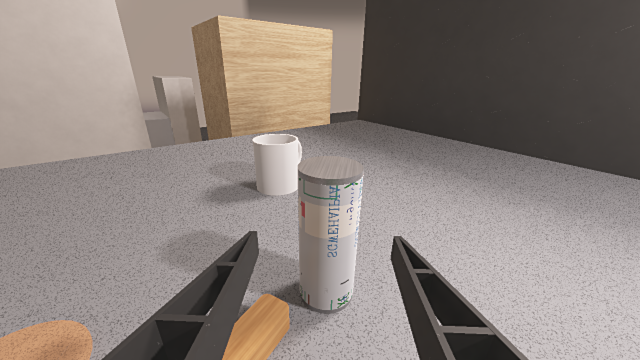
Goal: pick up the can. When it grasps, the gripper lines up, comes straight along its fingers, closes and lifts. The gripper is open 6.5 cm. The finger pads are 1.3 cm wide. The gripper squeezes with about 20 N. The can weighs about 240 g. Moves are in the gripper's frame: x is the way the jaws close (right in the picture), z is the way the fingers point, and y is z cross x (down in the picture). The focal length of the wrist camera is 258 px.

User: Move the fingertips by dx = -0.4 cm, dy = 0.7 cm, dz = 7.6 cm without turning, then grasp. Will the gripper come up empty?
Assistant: Yes

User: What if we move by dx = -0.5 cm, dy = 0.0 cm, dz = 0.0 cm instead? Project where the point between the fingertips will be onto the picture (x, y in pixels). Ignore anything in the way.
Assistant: (314, 244)

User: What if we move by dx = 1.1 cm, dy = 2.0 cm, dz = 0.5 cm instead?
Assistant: (343, 270)
